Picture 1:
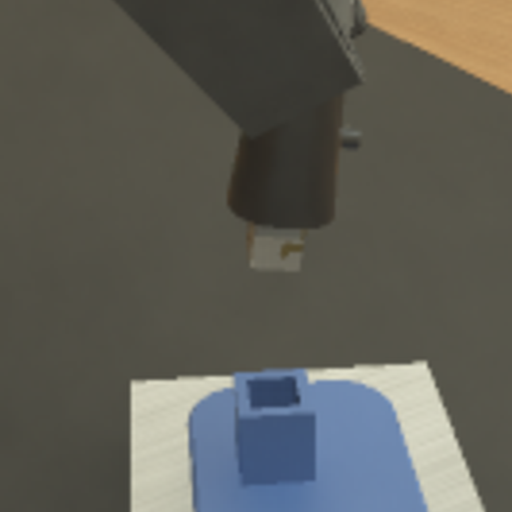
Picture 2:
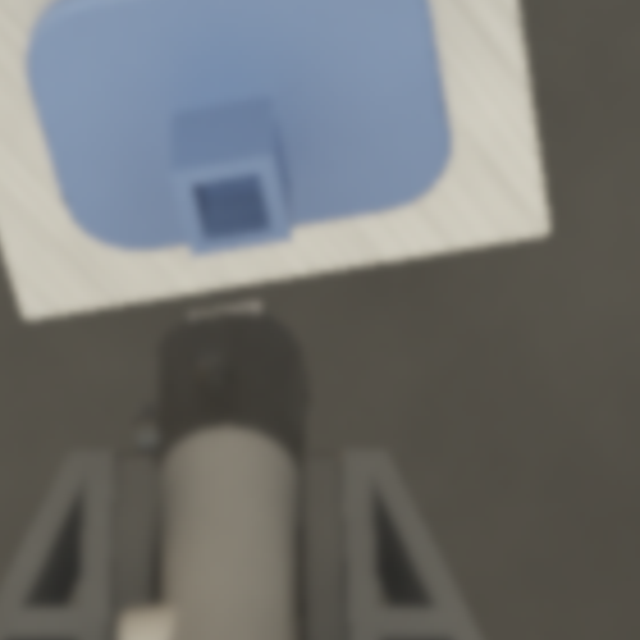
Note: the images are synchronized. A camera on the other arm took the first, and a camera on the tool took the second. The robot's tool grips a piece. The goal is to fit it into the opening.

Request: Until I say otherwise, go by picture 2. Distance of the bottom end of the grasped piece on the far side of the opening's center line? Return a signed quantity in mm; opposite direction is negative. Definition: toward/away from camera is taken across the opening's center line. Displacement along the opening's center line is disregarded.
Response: 0.0
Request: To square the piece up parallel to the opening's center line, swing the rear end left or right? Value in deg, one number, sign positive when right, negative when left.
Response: 1
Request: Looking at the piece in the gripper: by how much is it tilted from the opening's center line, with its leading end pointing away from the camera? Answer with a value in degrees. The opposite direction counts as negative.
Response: 8
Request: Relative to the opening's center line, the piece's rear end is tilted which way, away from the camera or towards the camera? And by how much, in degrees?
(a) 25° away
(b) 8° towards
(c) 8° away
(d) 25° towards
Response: b
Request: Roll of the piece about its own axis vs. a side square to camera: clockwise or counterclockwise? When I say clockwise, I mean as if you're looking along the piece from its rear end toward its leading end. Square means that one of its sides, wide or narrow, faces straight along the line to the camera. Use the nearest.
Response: Counterclockwise
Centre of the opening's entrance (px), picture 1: [273, 392]
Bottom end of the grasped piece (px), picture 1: [271, 257]
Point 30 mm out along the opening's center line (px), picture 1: [269, 145]
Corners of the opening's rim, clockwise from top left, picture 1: [246, 379], [295, 376], [301, 405], [250, 408]
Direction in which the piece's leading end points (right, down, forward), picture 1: [-0.11, 0.88, 0.46]
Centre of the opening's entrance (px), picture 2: [231, 207]
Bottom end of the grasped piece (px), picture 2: [231, 337]
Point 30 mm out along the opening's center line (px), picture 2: [232, 456]
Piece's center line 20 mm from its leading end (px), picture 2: [229, 492]
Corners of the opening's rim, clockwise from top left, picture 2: [190, 184], [259, 172], [272, 229], [204, 241]
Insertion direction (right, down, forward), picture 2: [0.00, -0.50, 0.87]
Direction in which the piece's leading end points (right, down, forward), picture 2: [0.01, -0.37, 0.93]
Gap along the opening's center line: 17.1 mm
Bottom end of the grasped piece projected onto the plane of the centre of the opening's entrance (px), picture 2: [231, 206]
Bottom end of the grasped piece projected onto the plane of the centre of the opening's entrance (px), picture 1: [273, 392]
